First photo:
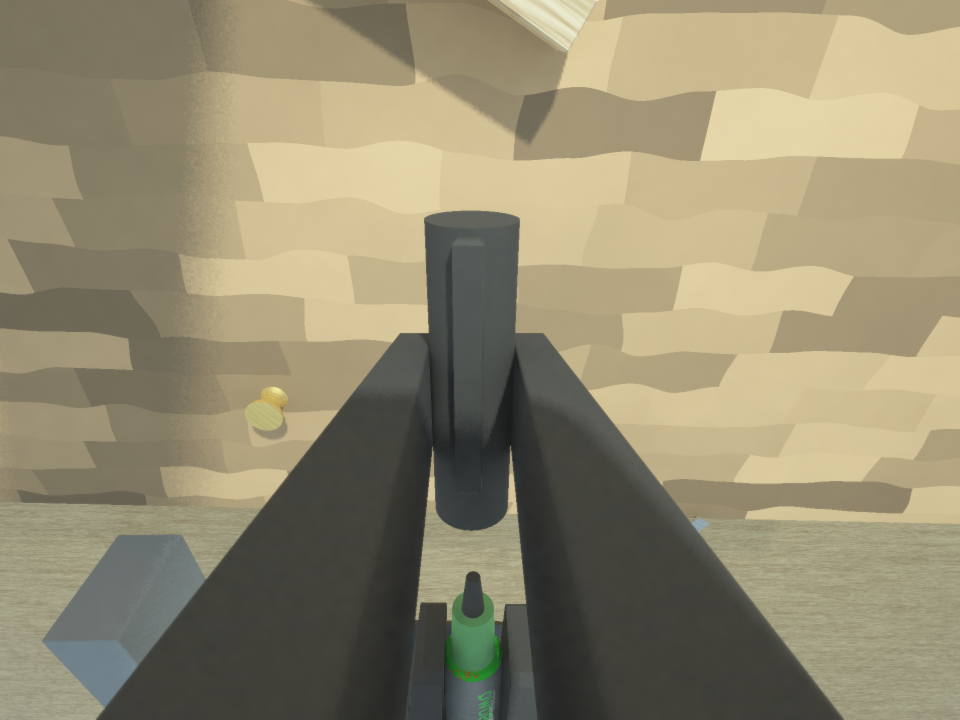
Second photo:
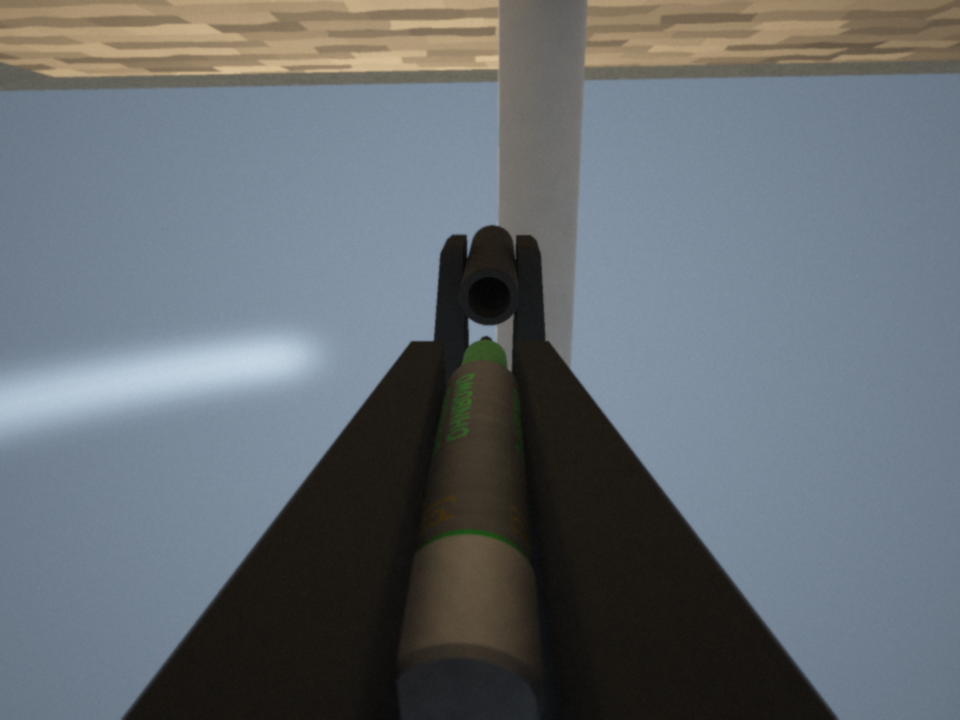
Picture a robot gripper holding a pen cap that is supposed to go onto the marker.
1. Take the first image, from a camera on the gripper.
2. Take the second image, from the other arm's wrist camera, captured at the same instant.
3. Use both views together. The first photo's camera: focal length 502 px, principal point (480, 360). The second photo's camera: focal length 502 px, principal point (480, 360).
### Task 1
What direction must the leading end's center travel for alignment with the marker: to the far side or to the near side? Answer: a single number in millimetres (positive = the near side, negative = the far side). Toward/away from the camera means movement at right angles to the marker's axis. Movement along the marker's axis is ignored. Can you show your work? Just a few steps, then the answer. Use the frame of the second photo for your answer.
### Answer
The second photo: leading end at (488, 297), marker at (486, 342)
The first photo: leading end at (471, 505), marker at (473, 577)
Let g be the gap along the axis, d the offset away from the second photo's camera, and s the offset to the right in the second photo
s ≈ 0.0 mm
In the second photo it looks 8.9 mm out along the axis: 0.39 g - 0.92 d = 8.9
In the first photo it looks 11.1 mm out along the axis: 0.65 g - 0.76 d - 0.05 s = 11.1
Solving: g = 11.4 mm, d = -4.8 mm
So: -4.8
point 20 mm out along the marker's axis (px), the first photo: (473, 483)
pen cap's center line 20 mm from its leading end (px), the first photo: (471, 402)
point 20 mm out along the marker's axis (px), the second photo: (488, 306)
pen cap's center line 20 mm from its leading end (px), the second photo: (490, 271)
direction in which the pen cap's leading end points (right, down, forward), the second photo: [-0.04, 0.42, -0.91]
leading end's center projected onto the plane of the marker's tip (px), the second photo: (487, 317)
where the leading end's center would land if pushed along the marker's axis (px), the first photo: (471, 554)
